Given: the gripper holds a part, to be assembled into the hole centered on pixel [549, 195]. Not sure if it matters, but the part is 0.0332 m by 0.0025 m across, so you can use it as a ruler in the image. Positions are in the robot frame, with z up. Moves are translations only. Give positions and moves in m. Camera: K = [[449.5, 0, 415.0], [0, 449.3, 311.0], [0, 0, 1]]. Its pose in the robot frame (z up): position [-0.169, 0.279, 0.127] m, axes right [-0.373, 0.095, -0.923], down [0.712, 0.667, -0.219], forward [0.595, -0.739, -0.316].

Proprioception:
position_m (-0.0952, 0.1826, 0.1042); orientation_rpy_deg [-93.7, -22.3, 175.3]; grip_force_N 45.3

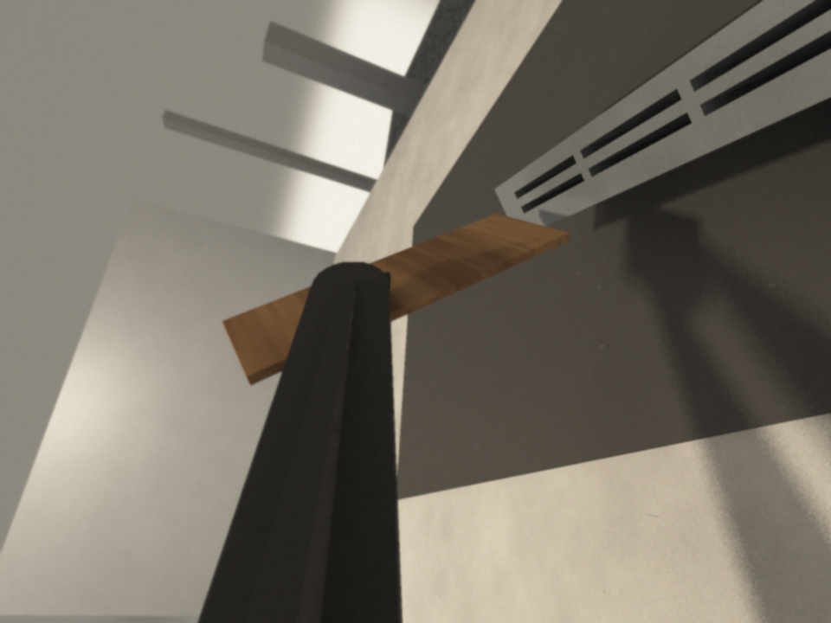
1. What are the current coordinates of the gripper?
(-0.0952, 0.1826, 0.1042)
